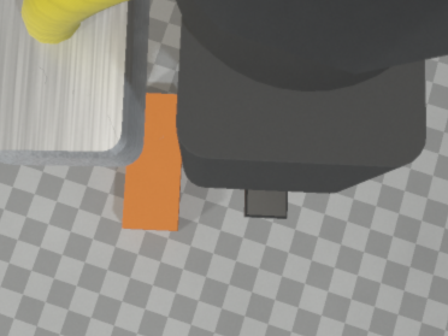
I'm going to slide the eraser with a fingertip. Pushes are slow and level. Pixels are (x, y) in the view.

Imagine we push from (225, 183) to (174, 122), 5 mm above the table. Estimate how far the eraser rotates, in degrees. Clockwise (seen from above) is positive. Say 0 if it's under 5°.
-16
